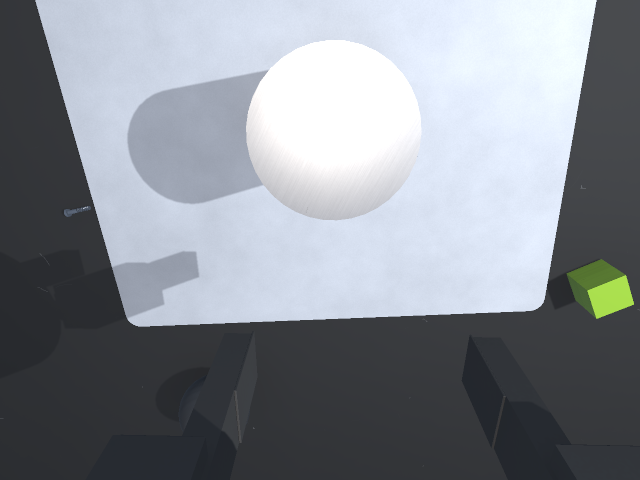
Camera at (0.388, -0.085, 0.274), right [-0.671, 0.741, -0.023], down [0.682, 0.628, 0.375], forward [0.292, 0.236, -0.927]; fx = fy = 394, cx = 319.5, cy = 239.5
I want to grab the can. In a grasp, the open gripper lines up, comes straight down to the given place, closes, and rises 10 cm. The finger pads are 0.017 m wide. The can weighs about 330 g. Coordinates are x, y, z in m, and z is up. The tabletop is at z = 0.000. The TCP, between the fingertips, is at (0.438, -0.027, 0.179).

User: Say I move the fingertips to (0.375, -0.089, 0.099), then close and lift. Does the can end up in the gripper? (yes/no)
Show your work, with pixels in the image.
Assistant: Open fingertips: (268, 46) and (424, 46)
Their height above the table: 0.099 m
Way in: clear.
The fingers overlap it by 0.023 m from their tips.
They meet a corner or a slope.
That's too steep for friction to hold.
Answer: no
